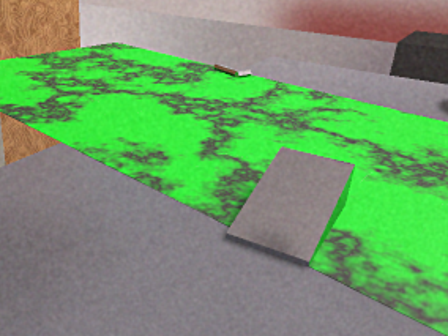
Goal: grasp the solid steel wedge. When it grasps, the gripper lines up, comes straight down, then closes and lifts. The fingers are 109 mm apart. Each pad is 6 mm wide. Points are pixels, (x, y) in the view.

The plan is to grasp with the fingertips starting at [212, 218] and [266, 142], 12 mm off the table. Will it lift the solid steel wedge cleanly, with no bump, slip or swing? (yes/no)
no
